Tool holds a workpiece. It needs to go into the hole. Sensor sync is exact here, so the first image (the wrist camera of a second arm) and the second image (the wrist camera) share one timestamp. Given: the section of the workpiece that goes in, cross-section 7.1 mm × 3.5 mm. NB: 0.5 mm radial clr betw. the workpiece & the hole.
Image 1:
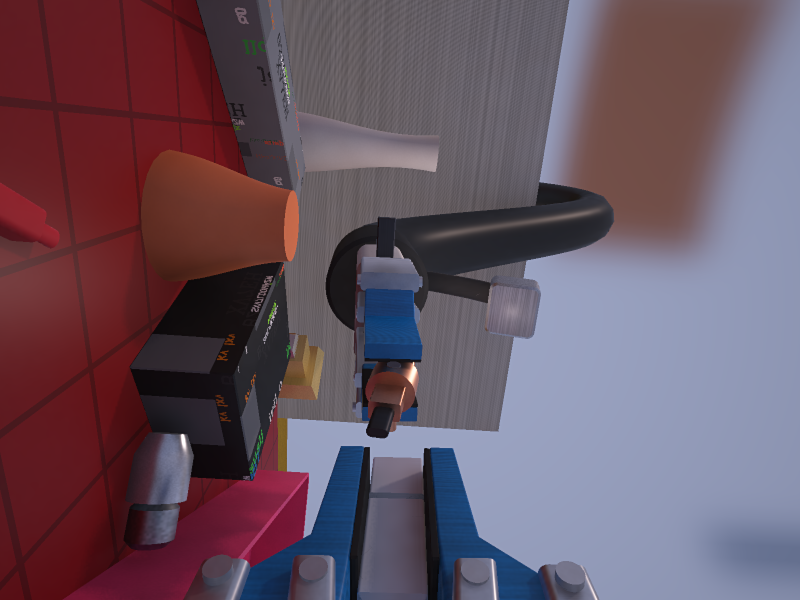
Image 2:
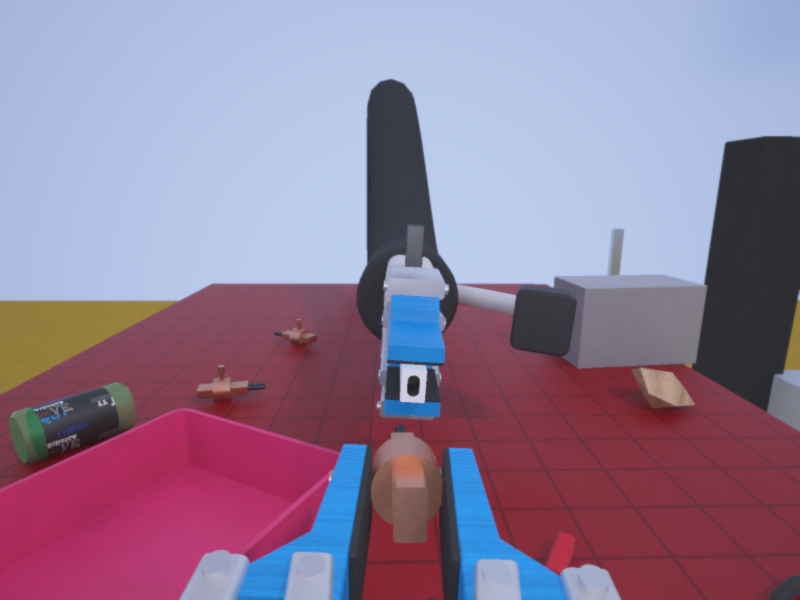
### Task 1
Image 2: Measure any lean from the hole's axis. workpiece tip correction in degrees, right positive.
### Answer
3
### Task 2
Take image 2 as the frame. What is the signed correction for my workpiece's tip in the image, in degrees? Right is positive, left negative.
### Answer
3°
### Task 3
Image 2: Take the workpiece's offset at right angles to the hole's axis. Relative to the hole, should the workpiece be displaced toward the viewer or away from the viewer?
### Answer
Toward the viewer
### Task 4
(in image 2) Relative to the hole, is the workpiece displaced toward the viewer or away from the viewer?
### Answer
Away from the viewer
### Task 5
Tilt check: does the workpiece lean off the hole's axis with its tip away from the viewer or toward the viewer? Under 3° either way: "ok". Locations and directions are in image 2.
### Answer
away
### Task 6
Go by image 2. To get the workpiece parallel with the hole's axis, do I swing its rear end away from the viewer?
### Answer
yes
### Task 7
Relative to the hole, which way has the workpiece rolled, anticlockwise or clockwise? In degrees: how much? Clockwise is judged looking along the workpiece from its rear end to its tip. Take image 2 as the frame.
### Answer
anticlockwise, 2°
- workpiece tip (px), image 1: (377, 433)
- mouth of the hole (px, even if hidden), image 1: (397, 472)
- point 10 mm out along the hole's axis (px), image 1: (398, 449)
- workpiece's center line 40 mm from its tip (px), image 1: (396, 372)
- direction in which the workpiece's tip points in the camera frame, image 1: [-0.14, 0.32, -0.94]
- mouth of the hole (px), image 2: (413, 386)
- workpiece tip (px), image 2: (400, 435)
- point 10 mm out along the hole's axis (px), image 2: (414, 397)
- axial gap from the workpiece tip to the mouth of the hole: 24 mm
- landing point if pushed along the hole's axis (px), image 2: (400, 403)
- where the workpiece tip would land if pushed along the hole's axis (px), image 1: (370, 486)
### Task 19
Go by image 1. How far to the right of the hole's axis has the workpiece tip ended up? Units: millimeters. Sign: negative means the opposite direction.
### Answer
-6
